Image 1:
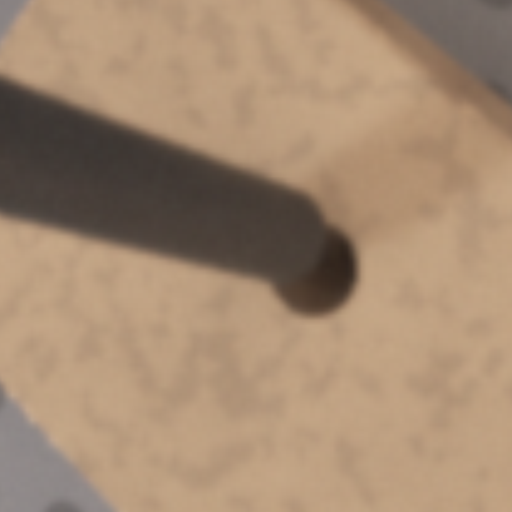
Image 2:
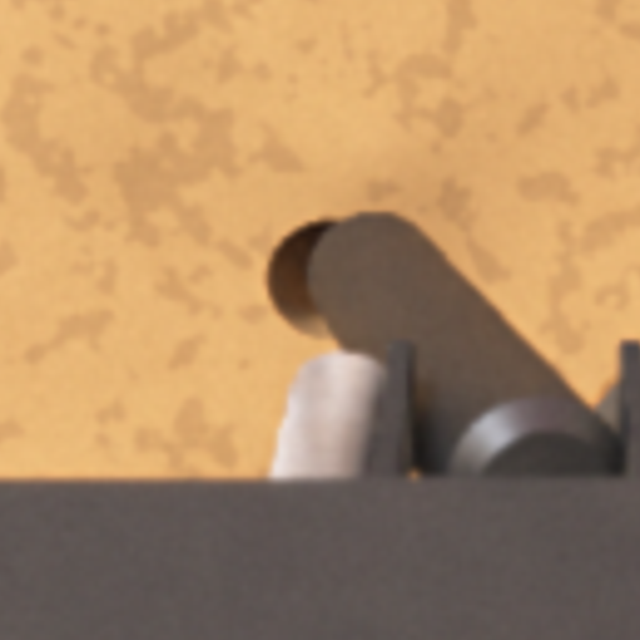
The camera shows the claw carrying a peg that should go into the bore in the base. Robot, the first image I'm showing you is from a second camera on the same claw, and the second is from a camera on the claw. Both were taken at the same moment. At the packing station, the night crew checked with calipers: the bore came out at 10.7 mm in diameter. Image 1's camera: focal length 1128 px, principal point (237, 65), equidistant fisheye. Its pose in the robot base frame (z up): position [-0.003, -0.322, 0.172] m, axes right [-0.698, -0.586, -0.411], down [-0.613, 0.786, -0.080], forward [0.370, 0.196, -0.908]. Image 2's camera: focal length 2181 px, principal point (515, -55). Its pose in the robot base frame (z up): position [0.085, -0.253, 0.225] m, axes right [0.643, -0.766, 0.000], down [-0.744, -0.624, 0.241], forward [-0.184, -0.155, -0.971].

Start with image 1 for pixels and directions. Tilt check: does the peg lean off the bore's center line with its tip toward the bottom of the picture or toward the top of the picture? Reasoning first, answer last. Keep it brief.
Tip at (290, 237)
30 mm back along its center line: (103, 179)
If it were straight, that would be at (154, 259)
The difference has a component of 89.5 px toward the top of the picture
At about 12.09 px/mm, that's 89.5 / 12.09 = 7.4 mm
Its rear end leans asin(7.4 / 30) = 14° that way, so its tip points toward the bottom of the picture
=> Down

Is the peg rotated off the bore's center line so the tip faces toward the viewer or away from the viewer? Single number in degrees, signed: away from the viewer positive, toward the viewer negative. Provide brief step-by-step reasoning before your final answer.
Tip at (290, 237)
30 mm back along its center line: (103, 179)
If it were straight, that would be at (154, 259)
The difference has a component of 43.3 px away from the viewer
At about 10.42 px/mm, that's 43.3 / 10.42 = 4.2 mm
Its rear end leans asin(4.2 / 30) = 8° that way, so its tip points toward the viewer
=> -8

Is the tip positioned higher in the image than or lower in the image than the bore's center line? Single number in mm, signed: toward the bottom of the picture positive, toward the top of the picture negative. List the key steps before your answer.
Tip at (290, 237), bore at (312, 268)
Gap along the axis ≈ 2.2 mm
Pushed straight in, it lands at (297, 236)
Its miss has a component of 34.1 px toward the top of the picture
Scale that way ≈ 9.36 px/mm
Offset = 34.1 / 9.36 = 3.6 mm
=> -3.6
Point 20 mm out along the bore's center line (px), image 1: (235, 287)
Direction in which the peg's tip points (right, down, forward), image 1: [0.57, 0.28, 0.78]
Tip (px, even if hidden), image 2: (370, 271)
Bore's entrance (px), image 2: (331, 280)
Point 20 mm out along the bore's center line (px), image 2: (309, 387)
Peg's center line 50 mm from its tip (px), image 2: (497, 438)
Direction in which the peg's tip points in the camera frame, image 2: [-0.21, -0.05, 0.98]
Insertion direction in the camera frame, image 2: [0.00, -0.24, 0.97]
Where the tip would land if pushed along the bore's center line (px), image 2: (372, 261)

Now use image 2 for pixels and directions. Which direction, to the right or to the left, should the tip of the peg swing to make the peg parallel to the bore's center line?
Right

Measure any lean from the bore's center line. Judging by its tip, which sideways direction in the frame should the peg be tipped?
Right
